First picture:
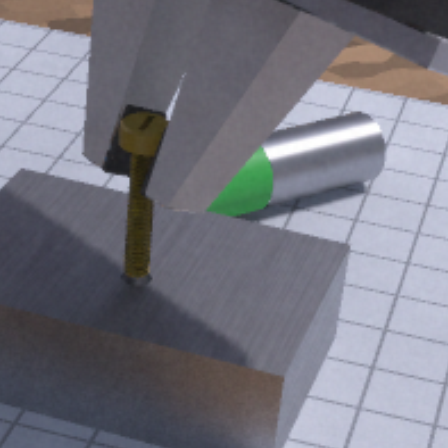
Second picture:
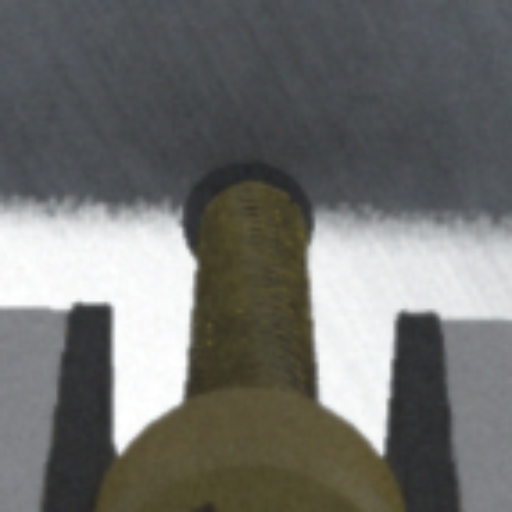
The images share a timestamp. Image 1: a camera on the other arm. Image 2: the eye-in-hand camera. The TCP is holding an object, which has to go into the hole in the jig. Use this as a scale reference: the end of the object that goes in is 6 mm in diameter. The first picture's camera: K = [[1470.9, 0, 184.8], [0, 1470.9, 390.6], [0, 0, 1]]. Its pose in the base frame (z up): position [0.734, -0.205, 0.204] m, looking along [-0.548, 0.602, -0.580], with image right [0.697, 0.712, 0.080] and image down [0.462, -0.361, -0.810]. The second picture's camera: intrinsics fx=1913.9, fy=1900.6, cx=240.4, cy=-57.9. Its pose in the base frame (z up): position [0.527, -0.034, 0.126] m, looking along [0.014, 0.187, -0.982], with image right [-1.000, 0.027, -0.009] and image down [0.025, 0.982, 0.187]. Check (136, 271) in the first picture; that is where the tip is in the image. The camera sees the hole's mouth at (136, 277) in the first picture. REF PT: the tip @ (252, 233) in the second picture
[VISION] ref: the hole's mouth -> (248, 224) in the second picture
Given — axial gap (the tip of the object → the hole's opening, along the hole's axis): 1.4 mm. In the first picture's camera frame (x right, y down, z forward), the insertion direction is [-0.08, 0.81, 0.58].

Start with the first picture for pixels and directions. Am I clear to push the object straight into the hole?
Yes. It's lined up and straight, so push it straight in.
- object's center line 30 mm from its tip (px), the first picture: (144, 154)
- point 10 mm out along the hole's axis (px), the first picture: (139, 239)
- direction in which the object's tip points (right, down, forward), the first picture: [-0.08, 0.81, 0.58]
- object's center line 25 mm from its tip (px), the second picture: (250, 441)
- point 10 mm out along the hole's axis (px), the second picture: (247, 292)
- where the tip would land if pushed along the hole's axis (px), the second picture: (252, 224)
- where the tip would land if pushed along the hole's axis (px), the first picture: (135, 277)

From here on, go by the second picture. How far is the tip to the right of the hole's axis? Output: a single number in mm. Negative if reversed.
0.2
